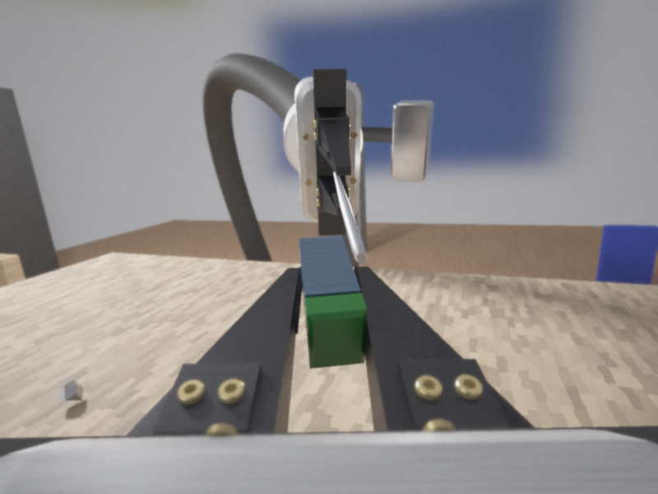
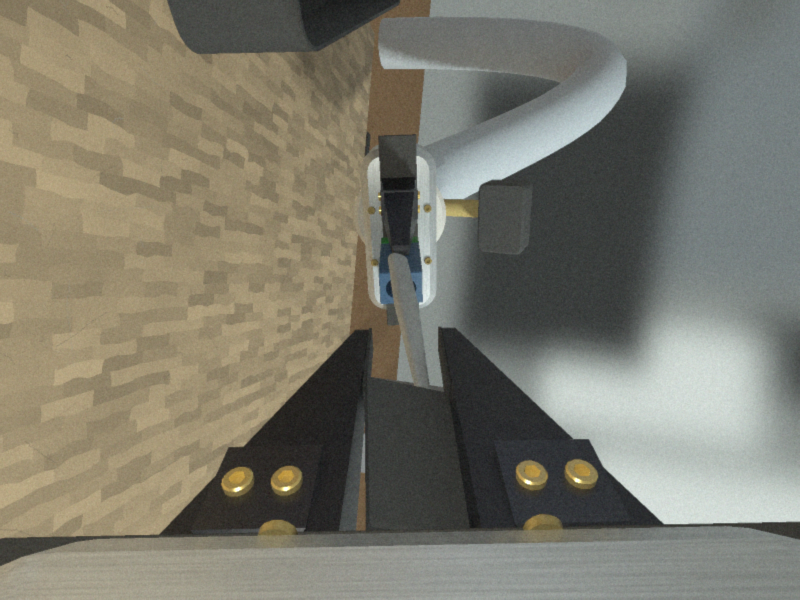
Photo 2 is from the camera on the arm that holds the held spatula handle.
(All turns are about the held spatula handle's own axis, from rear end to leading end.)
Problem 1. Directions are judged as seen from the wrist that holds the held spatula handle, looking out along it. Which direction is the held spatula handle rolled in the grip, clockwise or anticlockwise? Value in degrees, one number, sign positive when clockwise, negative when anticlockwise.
19.1
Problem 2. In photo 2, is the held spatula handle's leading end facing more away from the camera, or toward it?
away
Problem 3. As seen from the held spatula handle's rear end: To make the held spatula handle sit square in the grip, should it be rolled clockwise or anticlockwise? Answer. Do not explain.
anticlockwise
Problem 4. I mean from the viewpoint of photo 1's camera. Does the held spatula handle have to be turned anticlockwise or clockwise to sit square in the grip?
clockwise
